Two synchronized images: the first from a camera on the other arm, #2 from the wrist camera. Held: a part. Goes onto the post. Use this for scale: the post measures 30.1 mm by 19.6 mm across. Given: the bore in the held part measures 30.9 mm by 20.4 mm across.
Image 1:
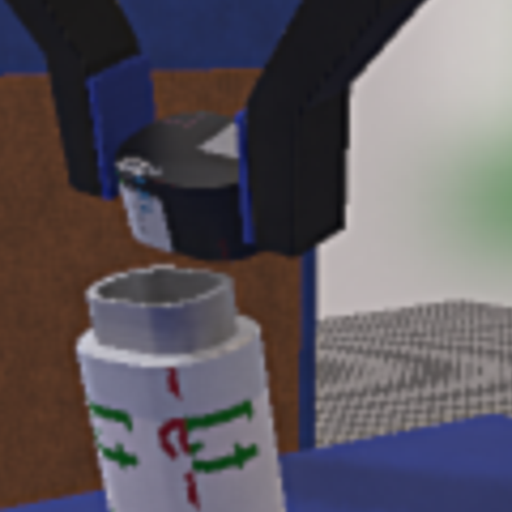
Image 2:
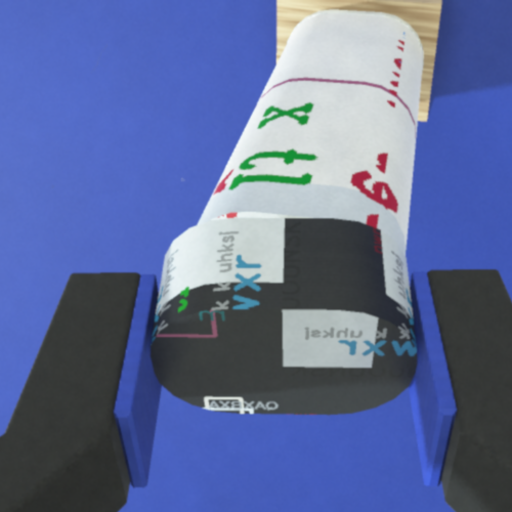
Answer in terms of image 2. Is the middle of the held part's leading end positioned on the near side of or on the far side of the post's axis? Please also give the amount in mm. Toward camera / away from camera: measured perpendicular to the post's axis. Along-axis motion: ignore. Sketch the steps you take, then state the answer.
Image 2: leading end at [285, 275], post at [280, 319]
Image 1: leading end at [213, 222], post at [158, 286]
Let g be the gap along the axis, d the offset away from image 2's camera, and s the offset to the right in image 2
s ≈ -1.1 mm
In image 2 it looks -6.2 mm out along the axis: 0.65 g + 0.76 d + 0.01 s = -6.2
In image 1 it looks 9.9 mm out along the axis: 0.96 g - 0.13 d - 0.24 s = 9.9
Solving: g = 8.0 mm, d = -15.0 mm
Final answer: 15.0 mm to the near side

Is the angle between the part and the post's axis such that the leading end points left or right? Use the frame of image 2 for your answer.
left

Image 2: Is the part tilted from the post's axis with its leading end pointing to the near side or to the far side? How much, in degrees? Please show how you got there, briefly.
Leading end at [285, 275]
10 mm back along its center line: [283, 332]
If it were straight, that would be at [272, 320]
The difference has a component of 10.5 px to the far side
At about 5.74 px/mm, that's 10.5 / 5.74 = 1.8 mm
Its back end leans asin(1.8 / 10) = 10° that way, so its leading end points to the near side
Final answer: 10° to the near side
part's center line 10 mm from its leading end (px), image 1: [203, 175]
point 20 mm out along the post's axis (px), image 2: [254, 409]
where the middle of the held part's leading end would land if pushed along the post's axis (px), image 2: [294, 244]
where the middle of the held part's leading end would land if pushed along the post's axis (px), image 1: [220, 262]

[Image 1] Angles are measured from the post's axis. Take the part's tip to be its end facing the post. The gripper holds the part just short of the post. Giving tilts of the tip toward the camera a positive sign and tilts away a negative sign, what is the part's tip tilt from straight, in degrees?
-15°
